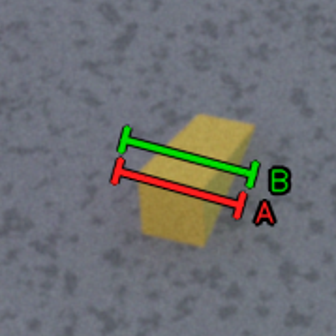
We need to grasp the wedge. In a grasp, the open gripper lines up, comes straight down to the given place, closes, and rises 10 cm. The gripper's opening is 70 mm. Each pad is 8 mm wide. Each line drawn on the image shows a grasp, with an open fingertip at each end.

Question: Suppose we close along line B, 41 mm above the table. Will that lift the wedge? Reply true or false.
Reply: false
